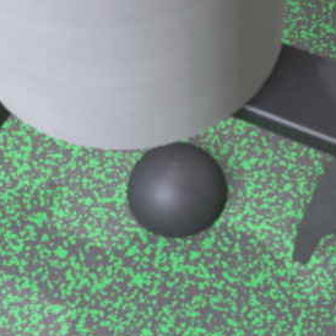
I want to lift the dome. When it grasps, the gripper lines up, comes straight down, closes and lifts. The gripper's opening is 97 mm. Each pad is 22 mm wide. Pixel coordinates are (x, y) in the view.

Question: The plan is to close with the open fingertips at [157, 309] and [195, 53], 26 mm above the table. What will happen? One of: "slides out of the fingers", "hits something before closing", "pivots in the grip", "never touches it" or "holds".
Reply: never touches it
